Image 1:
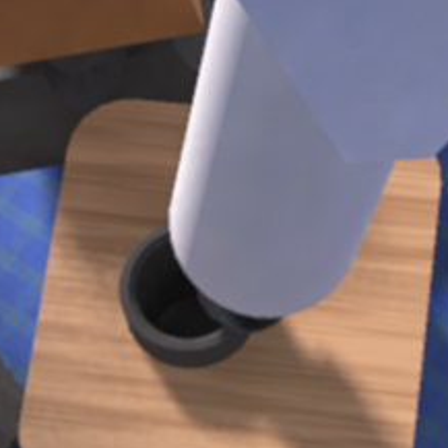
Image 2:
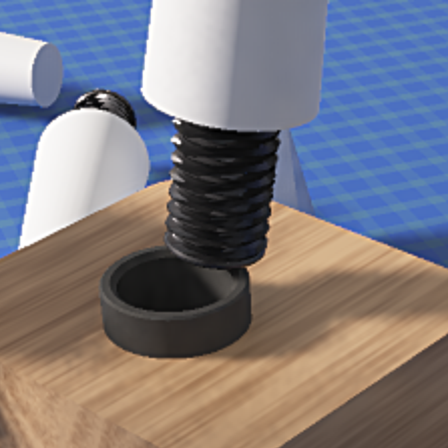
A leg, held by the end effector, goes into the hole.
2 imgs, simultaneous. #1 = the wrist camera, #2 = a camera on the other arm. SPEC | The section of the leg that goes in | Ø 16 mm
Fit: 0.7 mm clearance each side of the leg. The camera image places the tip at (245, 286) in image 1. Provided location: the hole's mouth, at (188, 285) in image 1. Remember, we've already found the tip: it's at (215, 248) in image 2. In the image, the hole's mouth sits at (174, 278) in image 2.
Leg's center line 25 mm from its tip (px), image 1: (267, 219)
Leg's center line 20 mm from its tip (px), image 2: (228, 121)
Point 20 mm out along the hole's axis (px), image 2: (164, 153)
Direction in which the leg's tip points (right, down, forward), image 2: [-0.13, 0.80, 0.59]
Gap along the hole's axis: 1 mm
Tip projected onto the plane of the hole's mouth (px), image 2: (215, 255)
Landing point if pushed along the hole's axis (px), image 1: (246, 289)
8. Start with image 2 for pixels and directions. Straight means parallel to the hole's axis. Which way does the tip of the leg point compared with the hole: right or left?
Left
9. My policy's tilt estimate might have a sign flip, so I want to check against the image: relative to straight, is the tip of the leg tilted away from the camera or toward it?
The tip is tilted toward the camera.
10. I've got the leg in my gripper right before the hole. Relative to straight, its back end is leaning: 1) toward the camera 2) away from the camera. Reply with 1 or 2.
2
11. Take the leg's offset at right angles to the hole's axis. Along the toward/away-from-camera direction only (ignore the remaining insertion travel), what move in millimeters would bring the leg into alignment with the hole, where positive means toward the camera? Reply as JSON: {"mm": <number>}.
{"mm": 7}
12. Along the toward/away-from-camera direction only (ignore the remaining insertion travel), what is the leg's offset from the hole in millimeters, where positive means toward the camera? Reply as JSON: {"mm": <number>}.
{"mm": -7}
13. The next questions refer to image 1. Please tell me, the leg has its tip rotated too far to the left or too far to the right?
Too far to the left.
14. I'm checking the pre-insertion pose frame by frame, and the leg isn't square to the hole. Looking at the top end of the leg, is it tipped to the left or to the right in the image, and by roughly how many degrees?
To the right, about 6.8°
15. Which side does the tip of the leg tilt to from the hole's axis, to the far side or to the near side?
Far side
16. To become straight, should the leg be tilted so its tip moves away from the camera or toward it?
It should be tilted so its tip moves toward the camera.
